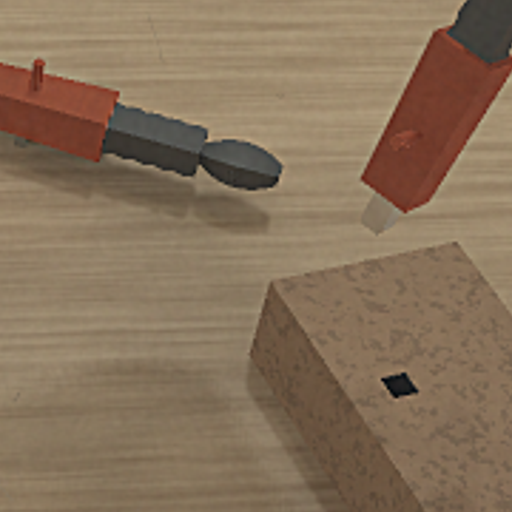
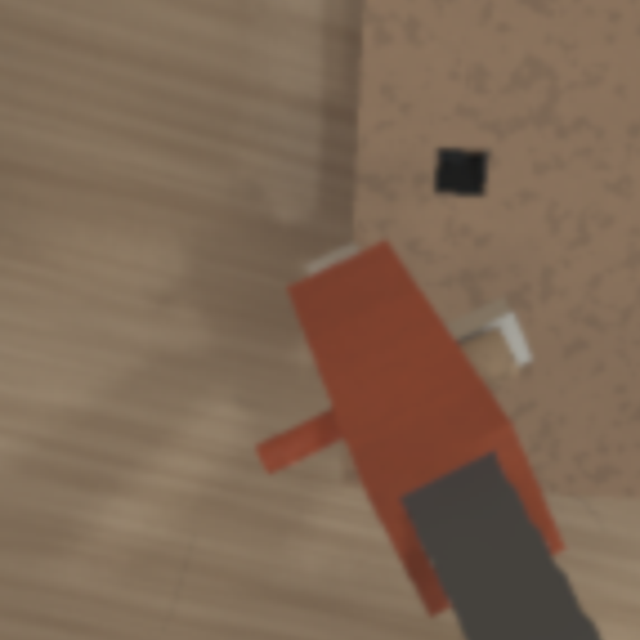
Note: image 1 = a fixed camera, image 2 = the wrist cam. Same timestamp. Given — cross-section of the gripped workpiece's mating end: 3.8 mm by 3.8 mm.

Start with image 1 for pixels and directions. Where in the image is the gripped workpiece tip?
x=373, y=227

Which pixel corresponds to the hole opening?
x=399, y=385

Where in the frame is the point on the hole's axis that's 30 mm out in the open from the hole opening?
x=451, y=243

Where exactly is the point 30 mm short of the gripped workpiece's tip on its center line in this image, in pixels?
x=470, y=56

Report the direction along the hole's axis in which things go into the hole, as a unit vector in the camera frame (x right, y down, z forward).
[-0.12, 0.64, 0.76]

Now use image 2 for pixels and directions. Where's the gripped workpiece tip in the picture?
x=336, y=268

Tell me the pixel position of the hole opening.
x=461, y=172

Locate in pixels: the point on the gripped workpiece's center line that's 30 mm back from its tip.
x=460, y=505

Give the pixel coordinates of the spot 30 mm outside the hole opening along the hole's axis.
x=467, y=349

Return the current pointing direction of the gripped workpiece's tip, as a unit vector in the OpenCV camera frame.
[-0.35, -0.47, 0.81]

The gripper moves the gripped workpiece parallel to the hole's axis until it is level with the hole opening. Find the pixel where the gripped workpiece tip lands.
x=353, y=100

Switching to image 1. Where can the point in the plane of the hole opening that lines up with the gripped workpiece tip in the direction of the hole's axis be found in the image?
x=327, y=370

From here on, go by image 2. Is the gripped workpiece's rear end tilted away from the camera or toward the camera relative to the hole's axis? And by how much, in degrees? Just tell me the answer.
toward, 2°

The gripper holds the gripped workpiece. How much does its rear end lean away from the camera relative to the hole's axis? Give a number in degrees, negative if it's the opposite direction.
-2

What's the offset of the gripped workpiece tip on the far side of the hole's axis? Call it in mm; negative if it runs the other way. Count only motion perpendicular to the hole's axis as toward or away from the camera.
-6.5

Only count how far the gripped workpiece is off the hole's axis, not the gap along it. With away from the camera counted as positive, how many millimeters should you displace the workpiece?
6.5 mm

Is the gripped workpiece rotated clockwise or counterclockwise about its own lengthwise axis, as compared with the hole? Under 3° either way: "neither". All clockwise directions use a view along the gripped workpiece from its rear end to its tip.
counterclockwise

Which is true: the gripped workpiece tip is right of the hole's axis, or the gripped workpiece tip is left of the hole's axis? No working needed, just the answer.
left

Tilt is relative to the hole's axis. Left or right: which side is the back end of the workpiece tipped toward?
Right

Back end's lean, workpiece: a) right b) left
a

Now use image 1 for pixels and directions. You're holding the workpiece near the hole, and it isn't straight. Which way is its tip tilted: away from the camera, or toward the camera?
toward

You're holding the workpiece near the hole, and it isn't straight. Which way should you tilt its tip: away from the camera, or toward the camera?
away
